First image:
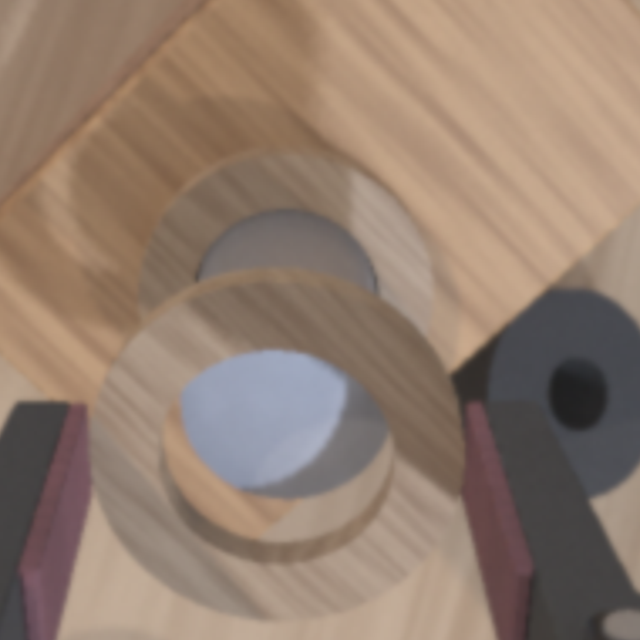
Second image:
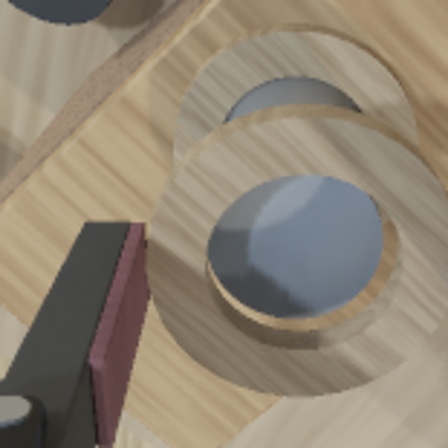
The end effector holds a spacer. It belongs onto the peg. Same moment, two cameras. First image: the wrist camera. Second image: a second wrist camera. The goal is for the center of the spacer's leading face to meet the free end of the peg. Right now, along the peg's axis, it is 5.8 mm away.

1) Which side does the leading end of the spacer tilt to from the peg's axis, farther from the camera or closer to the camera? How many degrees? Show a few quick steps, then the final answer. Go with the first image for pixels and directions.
If it were straight, the spacer would be seen about 26° from end-on
It's seen about 25° from end-on
Its rear end leans 26 - 25 = 1° closer to the camera, so its leading end points farther from the camera
So: Farther, 1°

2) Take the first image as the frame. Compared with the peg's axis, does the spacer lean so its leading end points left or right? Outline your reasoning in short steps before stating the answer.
Leading end at (278, 441)
10 mm back along its center line: (273, 480)
If it were straight, that would be at (278, 481)
The difference has a component of 4.7 px left
At about 9.38 px/mm, that's 4.7 / 9.38 = 0.5 mm
Its rear end leans asin(0.5 / 10) = 3° that way, so its leading end points right
So: Right

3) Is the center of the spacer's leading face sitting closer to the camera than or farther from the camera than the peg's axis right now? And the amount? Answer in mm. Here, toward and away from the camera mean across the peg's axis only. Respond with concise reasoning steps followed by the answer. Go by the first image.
The first image: leading end at (278, 441), peg at (287, 405)
The second image: leading end at (302, 247), peg at (294, 241)
Let g be the gap along the axis, d the offset away from the first image's camera, and s the offset to the right in the first image
s ≈ -1.2 mm
In the first image it looks 4.1 mm out along the axis: 0.41 g + 0.91 d + 0.01 s = 4.1
In the second image it looks 0.8 mm out along the axis: 0.43 g - 0.9 d + 0.03 s = 0.8
Solving: g = 5.9 mm, d = 1.9 mm
So: Farther, 1.9 mm
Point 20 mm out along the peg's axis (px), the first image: (289, 484)
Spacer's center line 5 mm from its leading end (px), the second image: (304, 264)
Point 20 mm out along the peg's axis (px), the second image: (292, 309)
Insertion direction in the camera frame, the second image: [0.00, -0.33, 0.94]
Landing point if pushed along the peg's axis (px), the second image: (302, 229)
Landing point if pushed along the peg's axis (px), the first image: (278, 419)

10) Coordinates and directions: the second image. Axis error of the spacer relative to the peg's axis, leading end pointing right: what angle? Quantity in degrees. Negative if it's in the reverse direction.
-3
